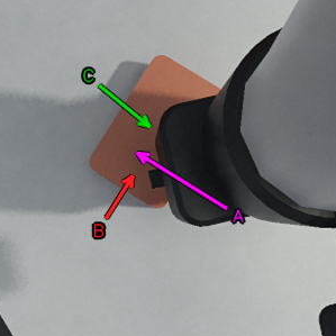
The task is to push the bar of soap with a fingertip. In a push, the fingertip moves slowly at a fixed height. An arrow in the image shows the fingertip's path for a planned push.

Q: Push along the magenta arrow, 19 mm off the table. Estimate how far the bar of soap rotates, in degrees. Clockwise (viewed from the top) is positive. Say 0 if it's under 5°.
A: 39
